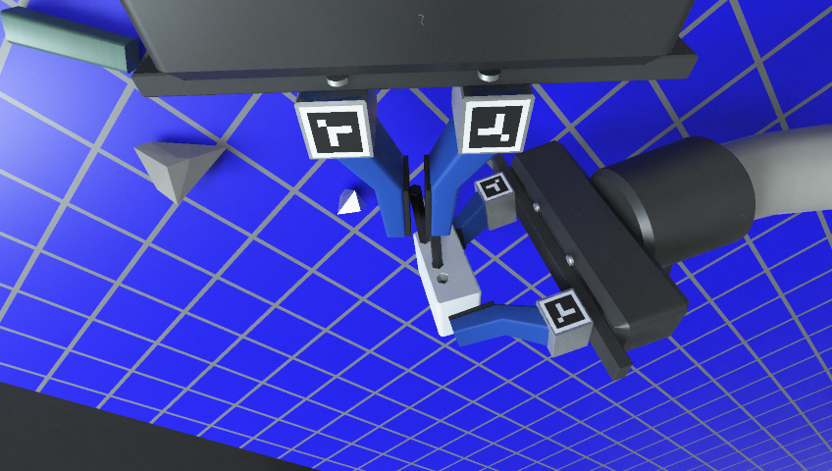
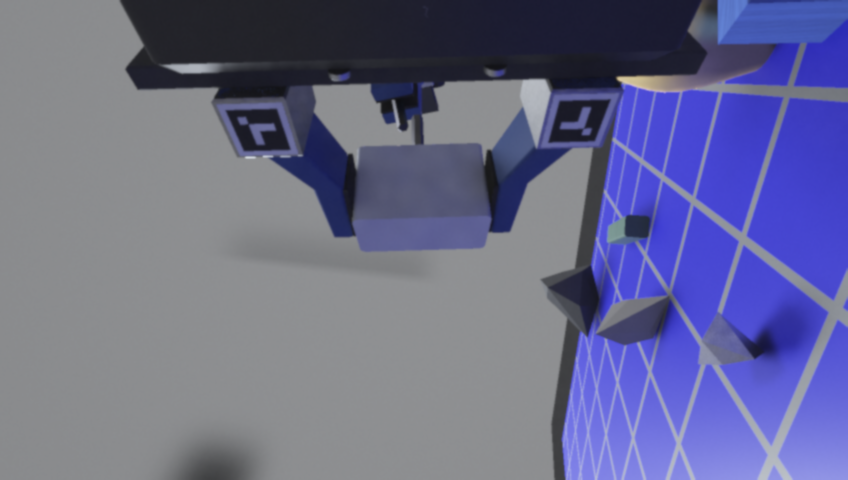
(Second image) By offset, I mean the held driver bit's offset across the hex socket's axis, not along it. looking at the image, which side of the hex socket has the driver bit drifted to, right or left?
right

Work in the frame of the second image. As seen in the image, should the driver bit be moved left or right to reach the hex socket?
Left

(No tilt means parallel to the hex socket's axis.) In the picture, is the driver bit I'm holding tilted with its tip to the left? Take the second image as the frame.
No

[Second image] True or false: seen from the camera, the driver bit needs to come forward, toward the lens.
True

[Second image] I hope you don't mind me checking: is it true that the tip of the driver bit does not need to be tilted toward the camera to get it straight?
Yes

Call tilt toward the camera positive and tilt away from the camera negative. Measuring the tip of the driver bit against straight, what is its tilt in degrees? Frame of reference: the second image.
+4°
